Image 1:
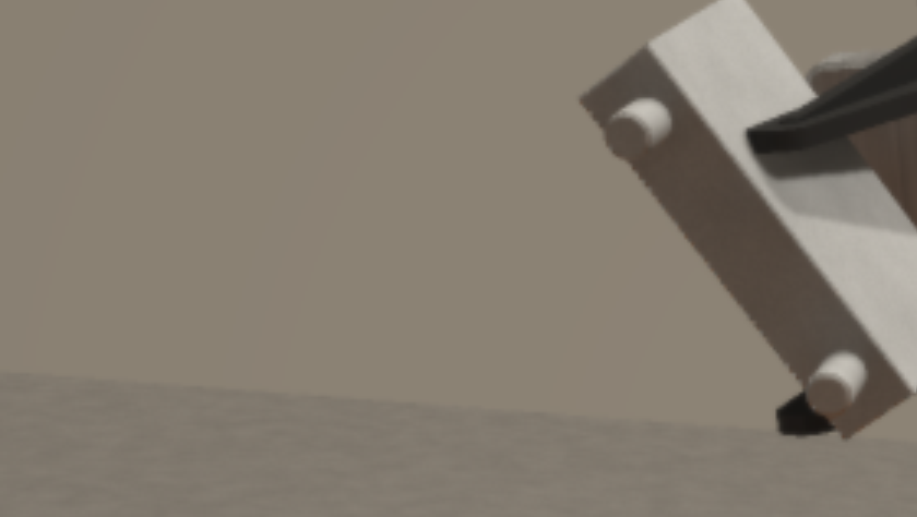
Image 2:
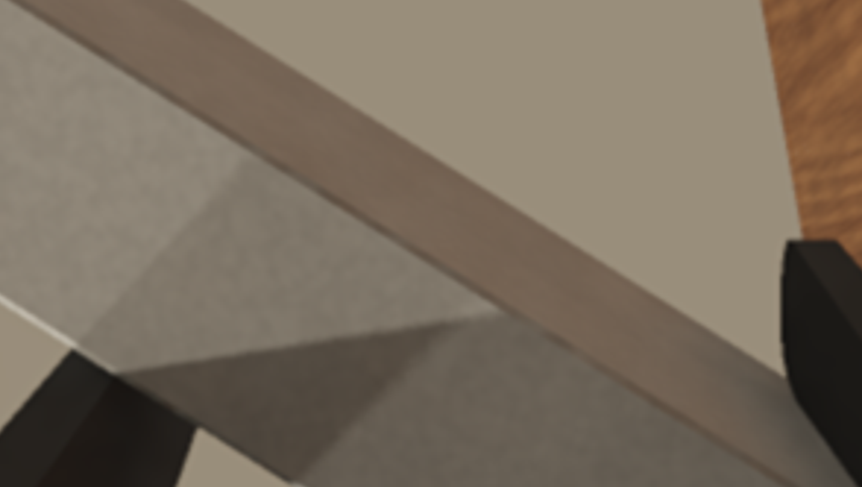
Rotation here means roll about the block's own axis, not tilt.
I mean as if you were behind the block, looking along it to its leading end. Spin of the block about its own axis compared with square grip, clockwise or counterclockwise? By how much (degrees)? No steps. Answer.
32° clockwise
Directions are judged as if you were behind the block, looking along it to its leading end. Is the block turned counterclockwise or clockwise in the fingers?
Clockwise
